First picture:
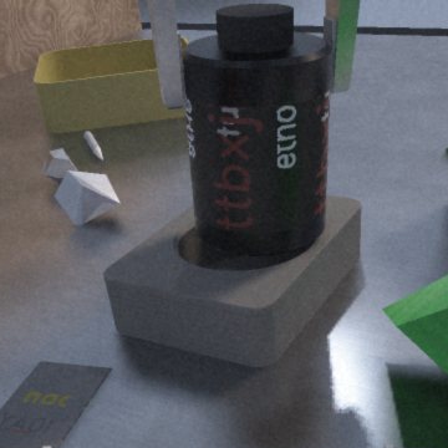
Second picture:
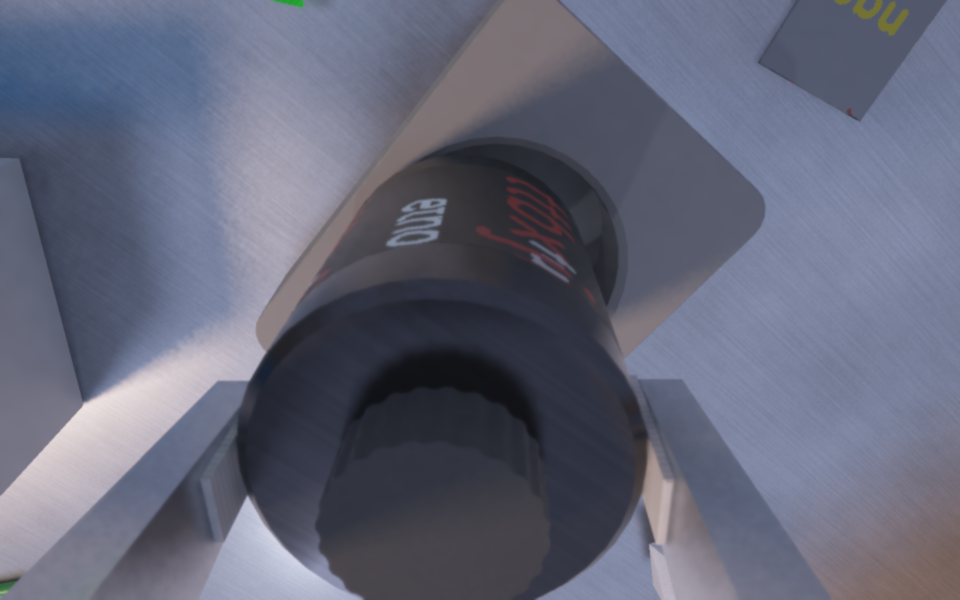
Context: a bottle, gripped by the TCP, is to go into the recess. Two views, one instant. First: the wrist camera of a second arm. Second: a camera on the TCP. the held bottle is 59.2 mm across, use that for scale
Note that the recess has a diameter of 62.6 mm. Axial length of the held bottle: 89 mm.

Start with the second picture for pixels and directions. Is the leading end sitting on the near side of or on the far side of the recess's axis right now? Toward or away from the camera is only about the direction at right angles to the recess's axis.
near side

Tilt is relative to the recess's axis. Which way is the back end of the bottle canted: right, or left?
It's canted left.

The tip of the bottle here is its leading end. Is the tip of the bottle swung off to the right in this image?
Yes.

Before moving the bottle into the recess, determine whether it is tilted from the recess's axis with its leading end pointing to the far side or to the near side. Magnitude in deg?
far side, 1 degree
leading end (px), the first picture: (260, 228)
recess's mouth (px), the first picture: (244, 236)
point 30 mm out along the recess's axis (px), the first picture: (238, 172)
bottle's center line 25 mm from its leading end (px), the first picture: (258, 175)
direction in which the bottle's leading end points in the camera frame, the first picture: [0.03, 0.80, 0.60]
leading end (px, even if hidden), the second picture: (464, 273)
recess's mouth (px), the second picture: (495, 270)
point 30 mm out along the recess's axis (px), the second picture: (500, 325)
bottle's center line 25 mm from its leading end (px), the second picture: (459, 317)
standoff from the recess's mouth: 2.9 mm
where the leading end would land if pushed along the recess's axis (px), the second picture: (464, 268)
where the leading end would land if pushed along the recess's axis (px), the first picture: (260, 234)

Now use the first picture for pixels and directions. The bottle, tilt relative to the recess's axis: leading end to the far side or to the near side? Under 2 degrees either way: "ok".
ok

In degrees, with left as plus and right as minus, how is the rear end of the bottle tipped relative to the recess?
-2°

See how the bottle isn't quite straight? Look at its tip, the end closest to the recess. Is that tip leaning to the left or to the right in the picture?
Left
